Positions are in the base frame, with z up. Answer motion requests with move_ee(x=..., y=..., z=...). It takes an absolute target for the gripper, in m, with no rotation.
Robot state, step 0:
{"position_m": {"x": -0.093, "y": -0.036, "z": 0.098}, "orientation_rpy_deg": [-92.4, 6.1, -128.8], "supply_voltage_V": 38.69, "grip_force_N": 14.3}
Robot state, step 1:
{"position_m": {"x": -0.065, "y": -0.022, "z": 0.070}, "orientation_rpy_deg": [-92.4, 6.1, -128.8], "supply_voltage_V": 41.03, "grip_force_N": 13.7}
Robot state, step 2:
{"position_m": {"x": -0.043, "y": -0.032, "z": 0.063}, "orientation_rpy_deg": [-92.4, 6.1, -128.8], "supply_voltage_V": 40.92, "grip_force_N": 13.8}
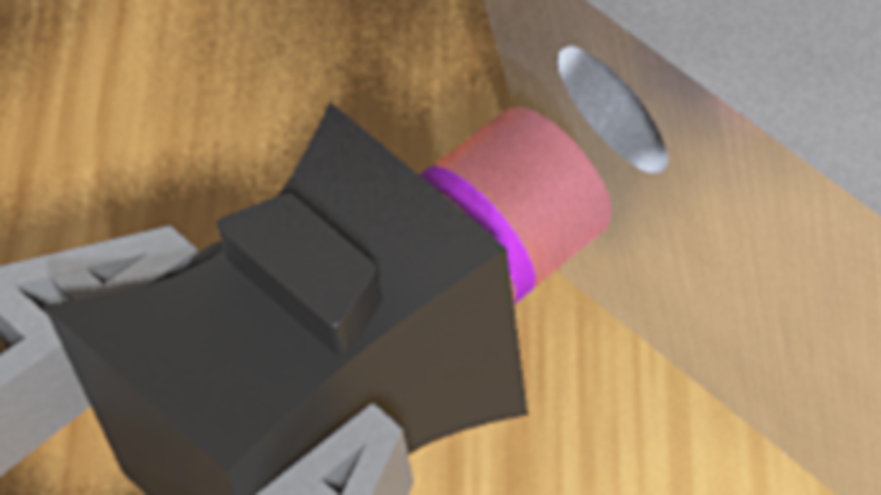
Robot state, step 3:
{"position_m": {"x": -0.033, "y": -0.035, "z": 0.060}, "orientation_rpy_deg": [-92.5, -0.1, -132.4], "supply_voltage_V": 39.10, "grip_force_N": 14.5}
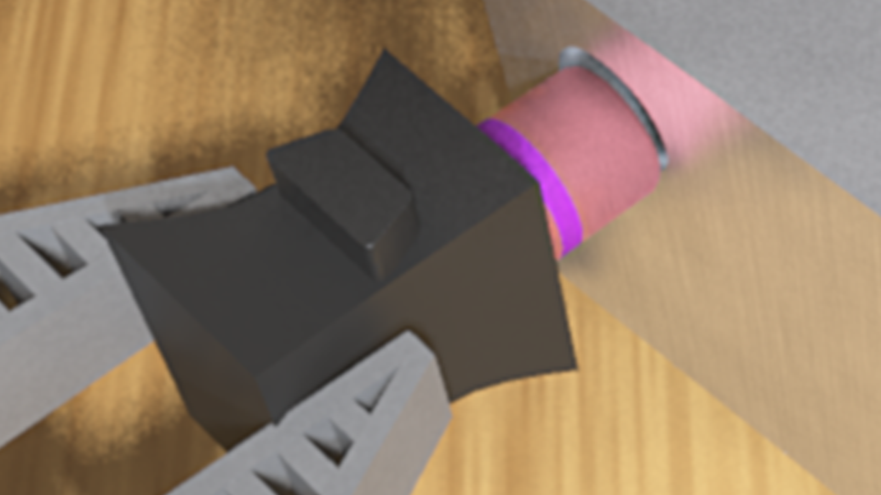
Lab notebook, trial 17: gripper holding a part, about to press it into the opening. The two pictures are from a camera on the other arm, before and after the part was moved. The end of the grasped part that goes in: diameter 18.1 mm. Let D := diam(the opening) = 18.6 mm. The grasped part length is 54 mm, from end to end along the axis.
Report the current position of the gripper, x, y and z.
{"x": -0.033, "y": -0.035, "z": 0.060}
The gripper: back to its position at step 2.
move_ee(x=-0.043, y=-0.032, z=0.063)
